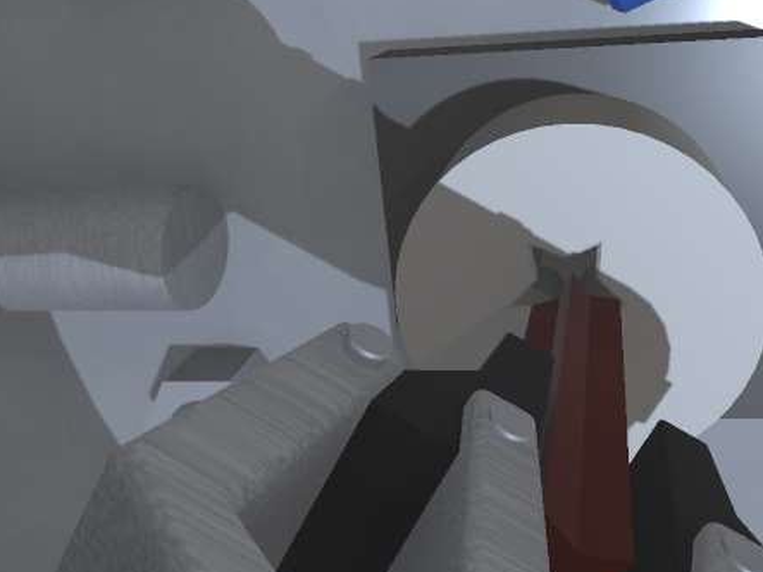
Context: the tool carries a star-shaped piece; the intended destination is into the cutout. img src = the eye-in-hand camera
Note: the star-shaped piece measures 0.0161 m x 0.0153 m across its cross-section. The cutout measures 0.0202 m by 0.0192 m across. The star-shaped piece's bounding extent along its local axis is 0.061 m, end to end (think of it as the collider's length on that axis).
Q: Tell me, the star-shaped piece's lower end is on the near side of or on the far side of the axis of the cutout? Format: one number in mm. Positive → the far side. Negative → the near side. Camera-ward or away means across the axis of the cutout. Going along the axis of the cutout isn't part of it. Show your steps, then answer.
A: Leading end at [577, 316], cutout at [566, 289]
Gap along the axis ≈ 7.2 mm
Pushed straight in, it lands at [577, 298]
Its miss has a component of 7.8 px to the far side
Scale that way ≈ 4.82 px/mm
Offset = 7.8 / 4.82 = 1.6 mm
=> 1.6
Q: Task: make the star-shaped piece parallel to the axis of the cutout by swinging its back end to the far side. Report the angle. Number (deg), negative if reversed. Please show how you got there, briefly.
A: If it were straight, the star-shaped piece would be seen about 28° from end-on
It's seen about 25° from end-on
Its back end leans 28 - 25 = 3° to the near side, so its leading end points to the far side
=> 3
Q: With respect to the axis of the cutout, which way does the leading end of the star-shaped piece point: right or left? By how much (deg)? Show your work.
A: Leading end at [577, 316]
50 mm back along its center line: [561, 506]
If it were straight, that would be at [570, 526]
The difference has a component of 10.7 px left
At about 8.84 px/mm, that's 10.7 / 8.84 = 1.2 mm
Its back end leans asin(1.2 / 50) = 1° that way, so its leading end points right
=> Right, 1°
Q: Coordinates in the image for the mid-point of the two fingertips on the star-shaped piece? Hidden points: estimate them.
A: [564, 456]
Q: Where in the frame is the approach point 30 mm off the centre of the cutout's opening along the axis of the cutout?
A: [560, 377]
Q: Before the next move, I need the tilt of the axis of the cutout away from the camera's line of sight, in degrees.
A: 26°
